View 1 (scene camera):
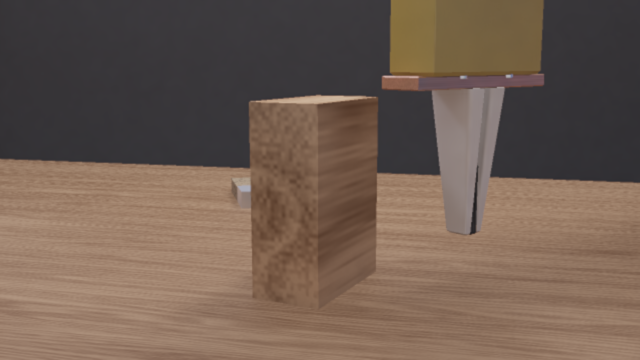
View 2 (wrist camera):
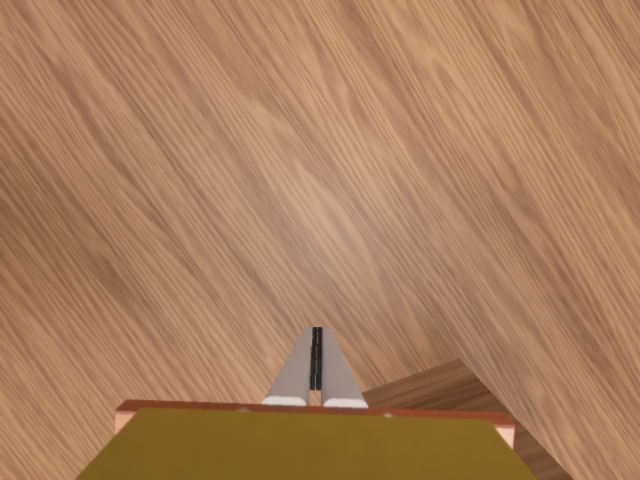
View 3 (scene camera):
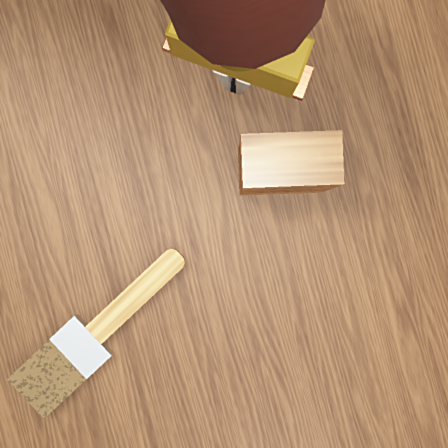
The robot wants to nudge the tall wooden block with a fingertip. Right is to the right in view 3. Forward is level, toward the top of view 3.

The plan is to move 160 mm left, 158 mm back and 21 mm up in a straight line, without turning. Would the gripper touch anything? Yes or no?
No
